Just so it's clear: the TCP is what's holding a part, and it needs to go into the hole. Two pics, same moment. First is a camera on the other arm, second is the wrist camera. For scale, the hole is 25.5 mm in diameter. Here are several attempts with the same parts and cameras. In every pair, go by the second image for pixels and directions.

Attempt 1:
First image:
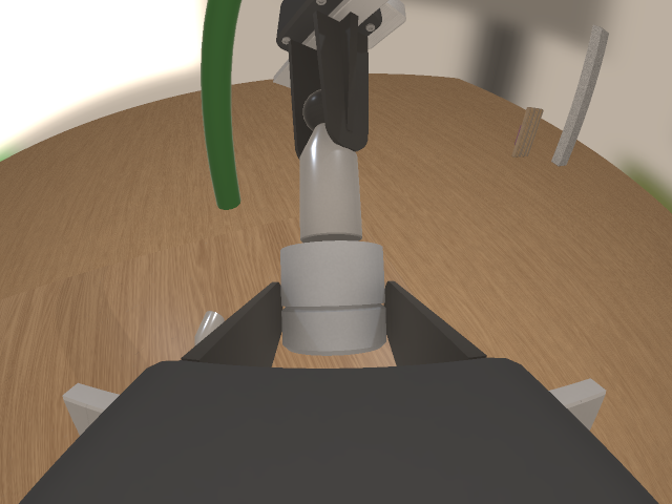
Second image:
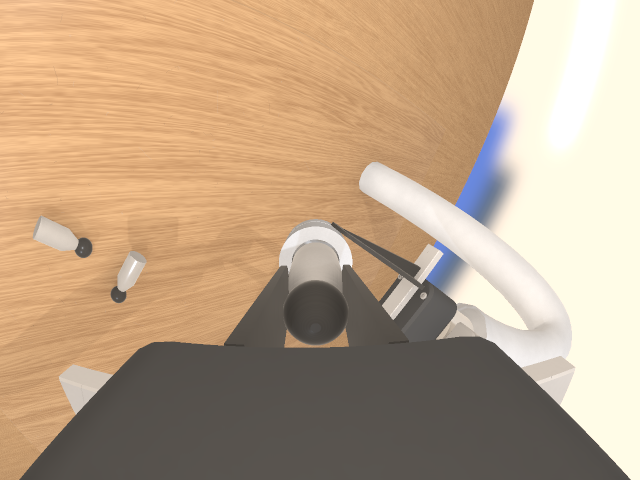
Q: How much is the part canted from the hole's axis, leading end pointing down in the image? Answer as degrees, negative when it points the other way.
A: -0.3
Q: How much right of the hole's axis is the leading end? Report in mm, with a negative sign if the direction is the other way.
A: 0.0

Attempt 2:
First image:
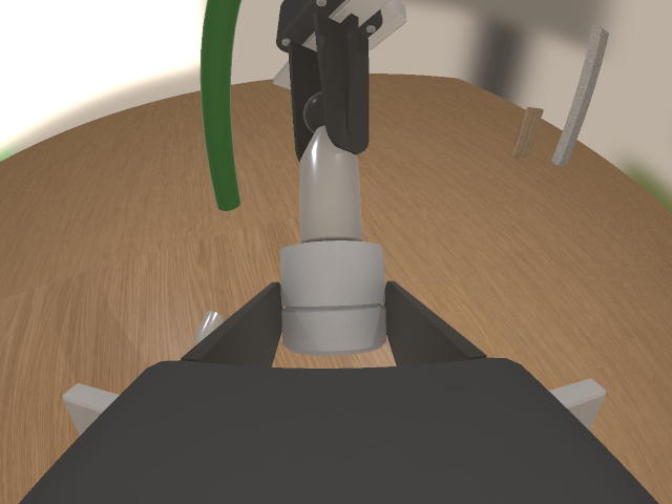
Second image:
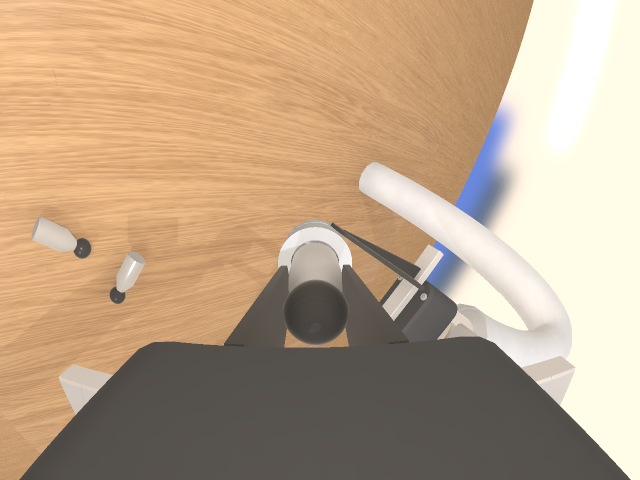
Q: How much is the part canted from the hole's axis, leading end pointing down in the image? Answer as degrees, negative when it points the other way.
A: 0.0
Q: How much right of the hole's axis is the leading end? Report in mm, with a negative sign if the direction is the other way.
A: 0.0

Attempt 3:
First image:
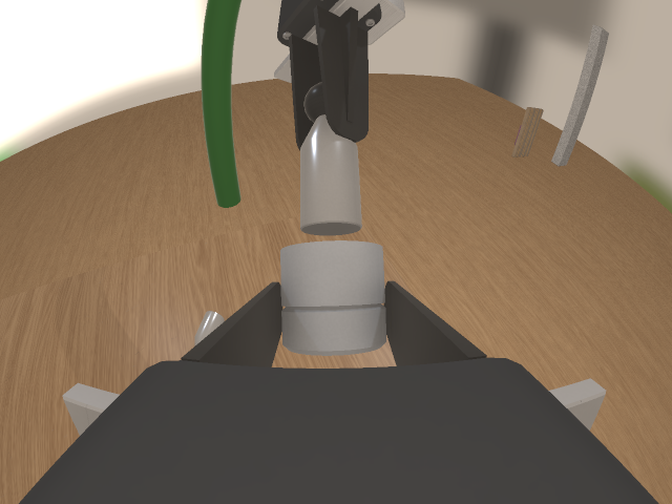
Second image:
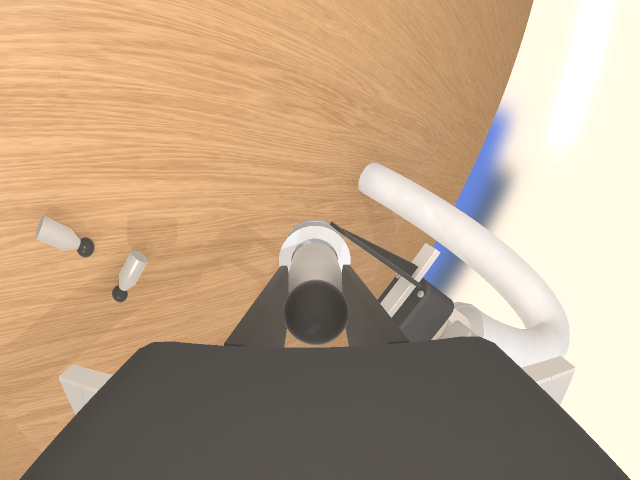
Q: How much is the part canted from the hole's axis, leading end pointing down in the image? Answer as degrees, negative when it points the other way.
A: 0.0
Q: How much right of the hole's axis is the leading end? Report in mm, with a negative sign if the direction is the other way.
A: 0.0

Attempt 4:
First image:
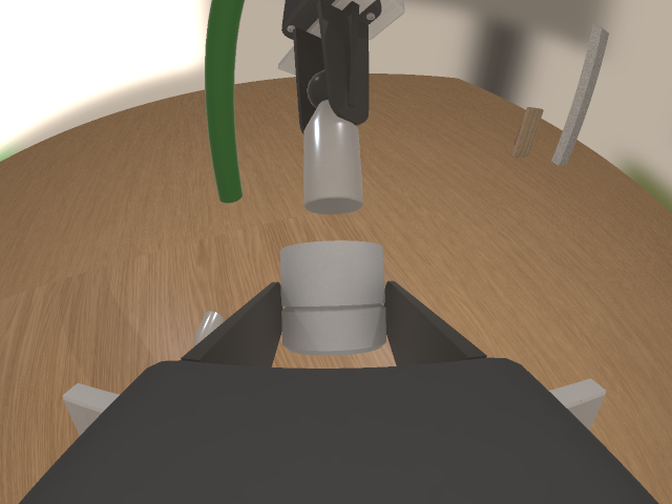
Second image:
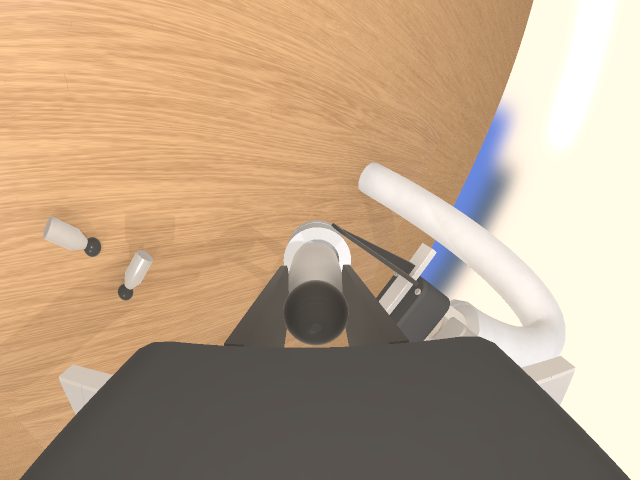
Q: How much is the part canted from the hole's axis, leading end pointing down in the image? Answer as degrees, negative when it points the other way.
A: 0.0
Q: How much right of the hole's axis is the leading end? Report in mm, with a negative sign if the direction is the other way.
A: -1.4

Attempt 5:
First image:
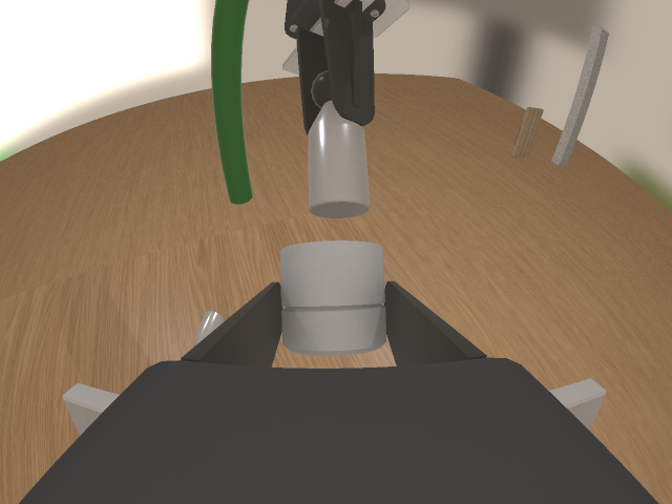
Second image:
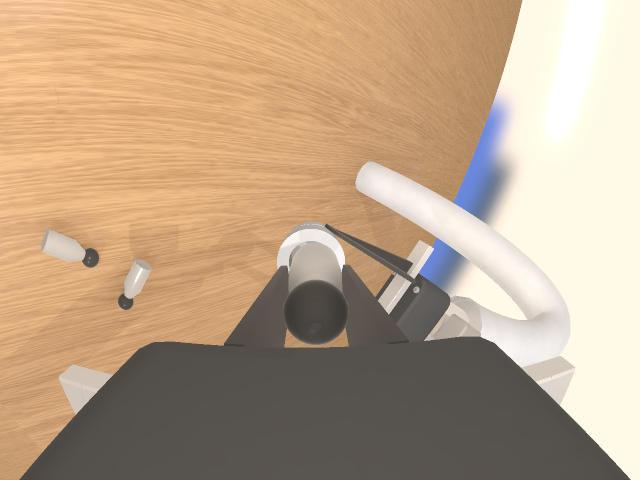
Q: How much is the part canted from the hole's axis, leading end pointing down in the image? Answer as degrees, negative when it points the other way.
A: 0.0
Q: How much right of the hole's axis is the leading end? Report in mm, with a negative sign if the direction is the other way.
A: 2.2

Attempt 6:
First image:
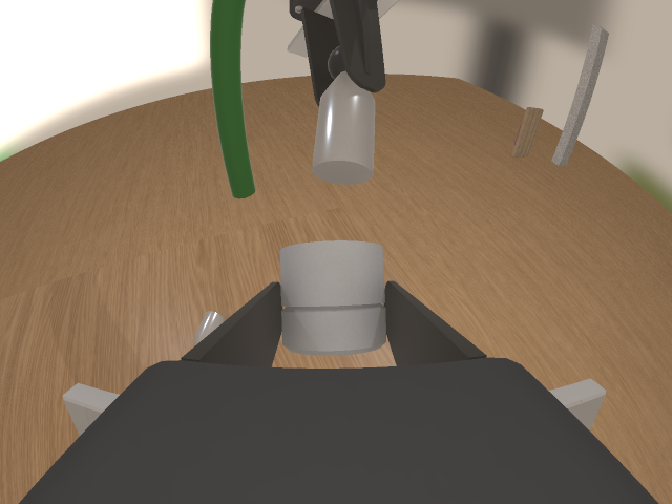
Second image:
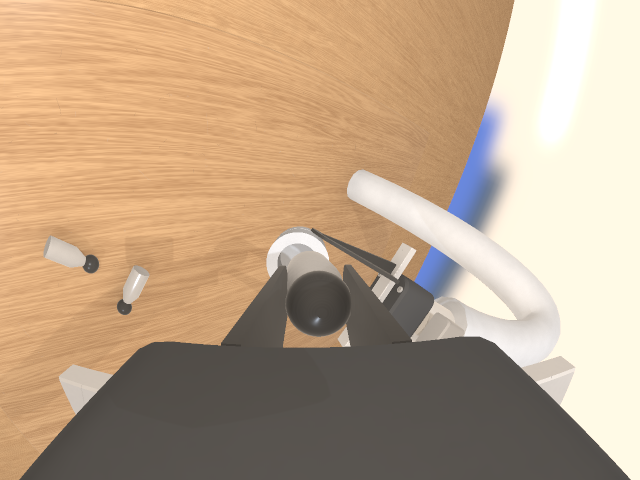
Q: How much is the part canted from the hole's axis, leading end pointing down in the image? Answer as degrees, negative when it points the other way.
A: 5.4
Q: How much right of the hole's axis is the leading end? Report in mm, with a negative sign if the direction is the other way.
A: 7.3
